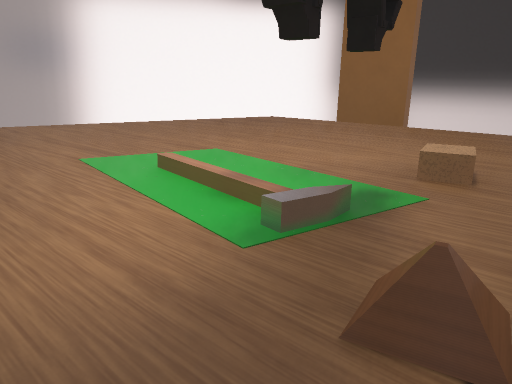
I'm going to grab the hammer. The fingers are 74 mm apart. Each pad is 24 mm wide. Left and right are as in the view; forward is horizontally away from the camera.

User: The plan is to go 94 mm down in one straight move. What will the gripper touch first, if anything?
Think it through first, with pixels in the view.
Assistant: Path of the gripper's tip: (334, 45) to (325, 175)
Height above the table: 120 mm to 26 mm
Nothing is in the way.
Answer: Nothing
